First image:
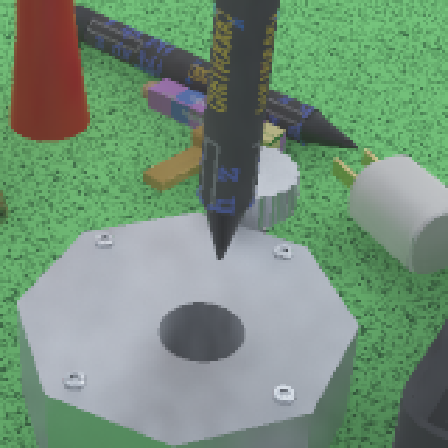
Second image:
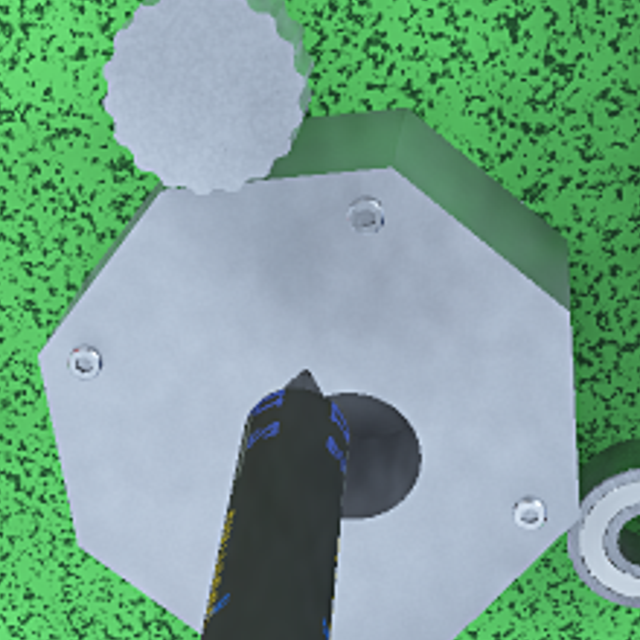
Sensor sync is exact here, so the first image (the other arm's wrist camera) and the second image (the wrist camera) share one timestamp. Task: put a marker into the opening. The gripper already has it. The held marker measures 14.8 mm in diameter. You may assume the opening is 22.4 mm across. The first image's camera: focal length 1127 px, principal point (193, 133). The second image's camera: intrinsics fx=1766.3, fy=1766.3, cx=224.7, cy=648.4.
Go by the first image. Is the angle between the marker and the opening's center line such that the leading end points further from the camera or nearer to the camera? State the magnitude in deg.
2° further
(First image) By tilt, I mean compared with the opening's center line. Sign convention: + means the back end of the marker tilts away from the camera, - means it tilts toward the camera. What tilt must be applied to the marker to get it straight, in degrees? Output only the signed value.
+2
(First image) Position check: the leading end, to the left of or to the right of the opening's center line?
right
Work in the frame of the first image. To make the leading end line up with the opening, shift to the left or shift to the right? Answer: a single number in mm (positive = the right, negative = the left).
-4
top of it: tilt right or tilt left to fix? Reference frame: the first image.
left
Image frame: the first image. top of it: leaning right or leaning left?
right
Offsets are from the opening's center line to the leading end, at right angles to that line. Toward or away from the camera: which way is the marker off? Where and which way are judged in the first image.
Away from the camera
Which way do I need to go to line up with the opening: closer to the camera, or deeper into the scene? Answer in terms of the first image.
Closer to the camera.
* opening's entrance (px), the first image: (201, 331)
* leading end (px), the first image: (219, 258)
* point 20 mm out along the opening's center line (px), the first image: (204, 271)
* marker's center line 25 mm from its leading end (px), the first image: (227, 184)
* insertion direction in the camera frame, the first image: [-0.03, 0.84, 0.54]
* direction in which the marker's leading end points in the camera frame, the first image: [-0.07, 0.82, 0.57]
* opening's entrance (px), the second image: (351, 457)
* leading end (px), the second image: (305, 374)
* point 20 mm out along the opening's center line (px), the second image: (339, 514)
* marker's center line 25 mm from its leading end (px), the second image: (294, 448)
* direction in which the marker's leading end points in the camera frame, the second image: [0.10, -0.54, 0.83]
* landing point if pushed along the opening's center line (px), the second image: (312, 350)
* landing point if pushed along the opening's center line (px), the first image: (218, 285)
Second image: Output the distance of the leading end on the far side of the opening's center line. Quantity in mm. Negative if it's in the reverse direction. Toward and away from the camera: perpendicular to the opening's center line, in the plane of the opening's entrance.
-16
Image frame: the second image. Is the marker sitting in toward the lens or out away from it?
in
